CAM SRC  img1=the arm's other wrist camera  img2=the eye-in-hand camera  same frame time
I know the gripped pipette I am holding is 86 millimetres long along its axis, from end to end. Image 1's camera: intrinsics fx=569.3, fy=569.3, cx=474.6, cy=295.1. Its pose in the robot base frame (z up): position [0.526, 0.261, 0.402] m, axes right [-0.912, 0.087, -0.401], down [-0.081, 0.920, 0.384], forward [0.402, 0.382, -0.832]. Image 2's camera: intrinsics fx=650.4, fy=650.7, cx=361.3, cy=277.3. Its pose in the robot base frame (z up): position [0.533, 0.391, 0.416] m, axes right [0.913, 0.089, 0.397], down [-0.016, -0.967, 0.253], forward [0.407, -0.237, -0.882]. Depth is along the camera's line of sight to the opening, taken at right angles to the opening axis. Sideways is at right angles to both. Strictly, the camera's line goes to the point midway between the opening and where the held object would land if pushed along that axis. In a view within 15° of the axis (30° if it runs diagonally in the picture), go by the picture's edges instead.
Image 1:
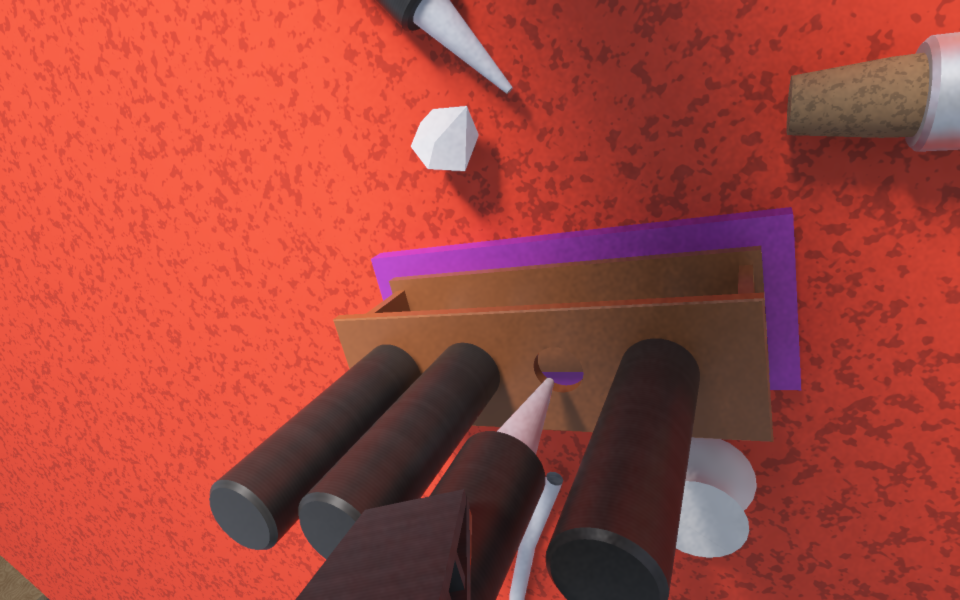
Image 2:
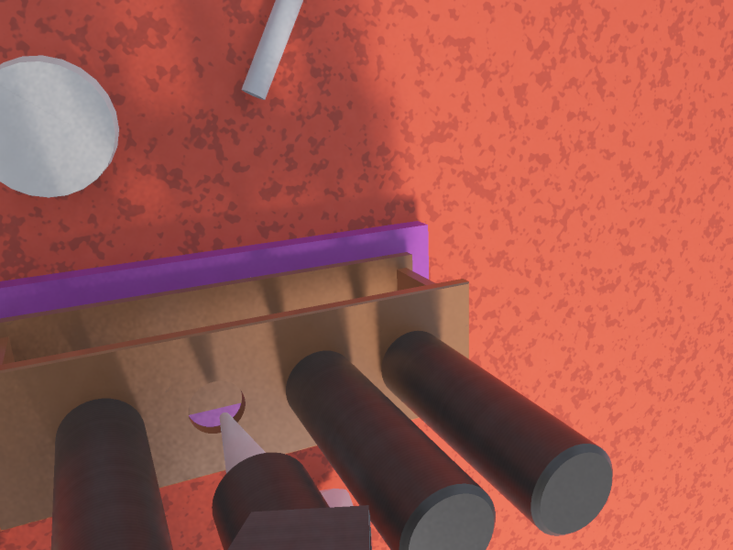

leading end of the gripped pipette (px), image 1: (549, 381)
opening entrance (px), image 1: (558, 370)
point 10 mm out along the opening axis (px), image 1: (545, 392)
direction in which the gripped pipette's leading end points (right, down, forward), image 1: [0.39, -0.39, 0.83]
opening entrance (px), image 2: (217, 407)
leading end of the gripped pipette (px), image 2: (224, 417)
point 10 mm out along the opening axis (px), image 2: (227, 429)
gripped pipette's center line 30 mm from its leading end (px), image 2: (262, 497)
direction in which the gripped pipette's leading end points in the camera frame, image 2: [-0.39, -0.24, 0.89]
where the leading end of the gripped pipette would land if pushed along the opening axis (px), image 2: (219, 406)
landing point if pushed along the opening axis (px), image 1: (556, 370)
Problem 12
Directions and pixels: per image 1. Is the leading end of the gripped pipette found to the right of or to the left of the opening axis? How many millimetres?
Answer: left, 0.3 mm
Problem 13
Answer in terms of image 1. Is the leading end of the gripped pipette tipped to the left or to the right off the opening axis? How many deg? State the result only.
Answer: left, 0.6°
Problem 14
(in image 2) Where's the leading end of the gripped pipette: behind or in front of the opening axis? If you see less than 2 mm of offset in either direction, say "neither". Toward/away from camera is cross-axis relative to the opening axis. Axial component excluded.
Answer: neither
